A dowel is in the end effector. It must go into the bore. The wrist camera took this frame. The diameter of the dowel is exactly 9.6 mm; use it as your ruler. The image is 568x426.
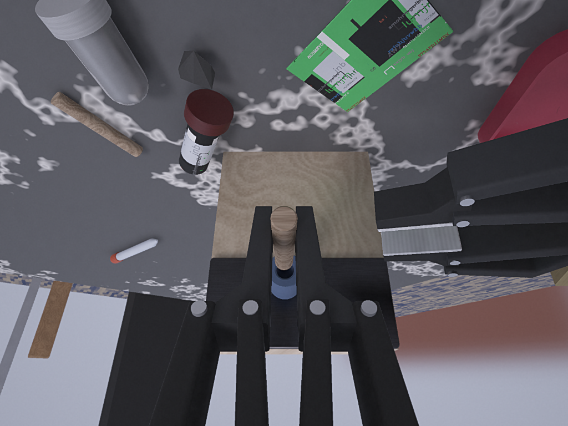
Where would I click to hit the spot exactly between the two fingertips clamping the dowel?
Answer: [284, 222]
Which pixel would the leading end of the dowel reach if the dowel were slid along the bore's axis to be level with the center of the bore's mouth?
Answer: [283, 269]
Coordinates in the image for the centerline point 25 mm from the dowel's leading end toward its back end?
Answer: [284, 248]
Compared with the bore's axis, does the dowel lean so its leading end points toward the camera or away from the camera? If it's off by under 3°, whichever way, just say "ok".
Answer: away
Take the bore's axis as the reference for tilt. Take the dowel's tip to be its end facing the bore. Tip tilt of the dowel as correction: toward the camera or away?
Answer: As correction, the tip should be tilted 6° toward the camera.
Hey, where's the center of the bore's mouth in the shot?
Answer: [285, 269]
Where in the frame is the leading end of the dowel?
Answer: [284, 261]
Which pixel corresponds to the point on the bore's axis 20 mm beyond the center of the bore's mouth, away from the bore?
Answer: [285, 256]
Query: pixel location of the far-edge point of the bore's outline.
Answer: [285, 261]
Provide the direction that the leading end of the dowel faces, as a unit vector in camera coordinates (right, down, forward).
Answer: [0.00, 0.38, 0.93]
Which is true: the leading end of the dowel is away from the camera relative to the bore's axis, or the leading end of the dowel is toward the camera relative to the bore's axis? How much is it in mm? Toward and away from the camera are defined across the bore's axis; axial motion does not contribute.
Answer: 0 mm
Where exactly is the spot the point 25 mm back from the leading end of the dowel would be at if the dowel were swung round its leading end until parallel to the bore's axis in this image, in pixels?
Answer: [284, 242]
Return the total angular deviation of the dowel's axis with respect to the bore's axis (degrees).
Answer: 6
